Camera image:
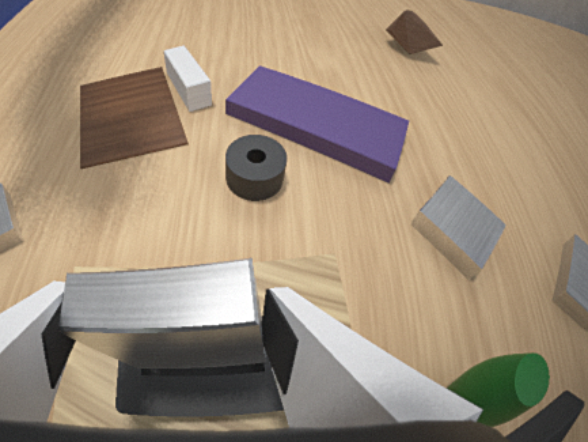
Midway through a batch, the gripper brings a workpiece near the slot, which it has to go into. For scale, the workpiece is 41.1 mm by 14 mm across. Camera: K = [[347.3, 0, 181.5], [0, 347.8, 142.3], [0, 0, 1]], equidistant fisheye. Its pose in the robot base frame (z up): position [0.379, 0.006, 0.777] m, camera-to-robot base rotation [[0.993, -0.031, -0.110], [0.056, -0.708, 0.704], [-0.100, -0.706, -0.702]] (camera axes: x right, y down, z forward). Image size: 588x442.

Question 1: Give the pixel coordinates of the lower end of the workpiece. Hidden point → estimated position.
(200, 347)

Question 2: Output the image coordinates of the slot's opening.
(202, 354)

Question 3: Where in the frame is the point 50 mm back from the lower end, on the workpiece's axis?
(151, 300)

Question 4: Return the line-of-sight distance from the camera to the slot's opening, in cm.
13.1 cm

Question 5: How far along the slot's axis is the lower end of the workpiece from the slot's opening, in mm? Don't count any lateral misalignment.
Can't tell exactly from nearly end-on: probably 10 to 24 mm. A side view would settle it.

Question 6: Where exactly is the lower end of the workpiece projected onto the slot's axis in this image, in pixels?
(200, 347)

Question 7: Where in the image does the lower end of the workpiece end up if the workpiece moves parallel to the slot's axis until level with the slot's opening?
(202, 354)

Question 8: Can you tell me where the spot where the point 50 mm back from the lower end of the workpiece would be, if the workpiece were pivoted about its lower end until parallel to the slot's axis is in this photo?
(186, 299)

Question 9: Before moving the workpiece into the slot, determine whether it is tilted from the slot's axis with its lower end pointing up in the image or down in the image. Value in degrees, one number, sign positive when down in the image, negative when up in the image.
0

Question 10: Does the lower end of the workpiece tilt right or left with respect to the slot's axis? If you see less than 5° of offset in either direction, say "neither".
right

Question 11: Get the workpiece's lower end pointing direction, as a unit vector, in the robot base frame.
[0.14, 0.01, -0.99]

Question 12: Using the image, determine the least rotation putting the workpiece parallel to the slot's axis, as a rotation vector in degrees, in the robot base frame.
[0, 8, 0]

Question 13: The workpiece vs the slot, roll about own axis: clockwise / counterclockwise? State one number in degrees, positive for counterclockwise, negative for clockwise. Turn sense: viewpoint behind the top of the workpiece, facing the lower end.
0

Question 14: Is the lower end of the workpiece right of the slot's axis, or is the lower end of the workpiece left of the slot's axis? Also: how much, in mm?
0 mm

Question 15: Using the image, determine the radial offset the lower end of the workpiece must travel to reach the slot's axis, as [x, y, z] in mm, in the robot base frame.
[0.0, 0.1, 0.0]

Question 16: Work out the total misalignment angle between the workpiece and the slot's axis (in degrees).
8°
